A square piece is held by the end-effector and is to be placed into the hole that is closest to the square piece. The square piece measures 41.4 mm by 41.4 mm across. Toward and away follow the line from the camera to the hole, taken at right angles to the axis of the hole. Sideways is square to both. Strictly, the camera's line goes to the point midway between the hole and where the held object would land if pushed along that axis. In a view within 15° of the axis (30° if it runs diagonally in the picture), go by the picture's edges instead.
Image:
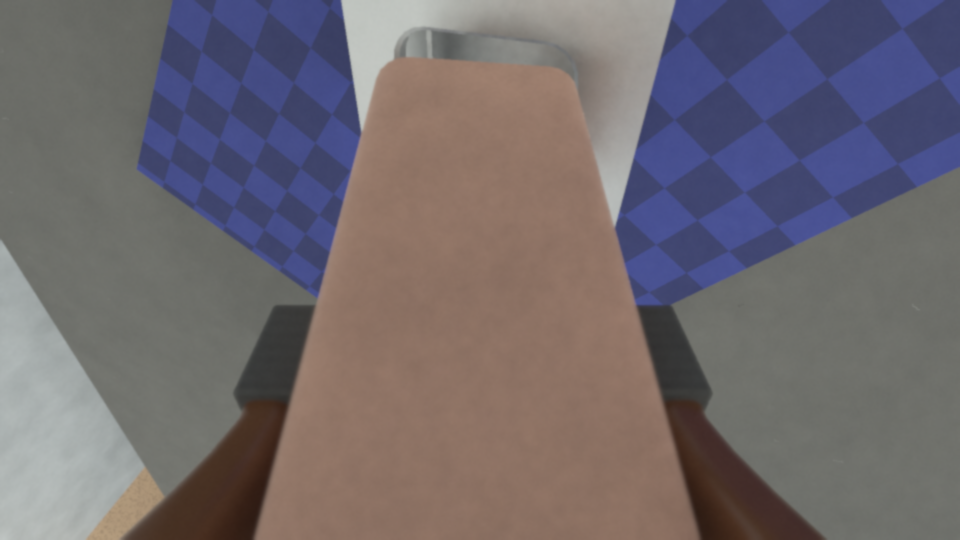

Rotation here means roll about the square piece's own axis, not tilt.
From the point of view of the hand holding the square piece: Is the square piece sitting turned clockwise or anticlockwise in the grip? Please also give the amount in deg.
Clockwise, 4°
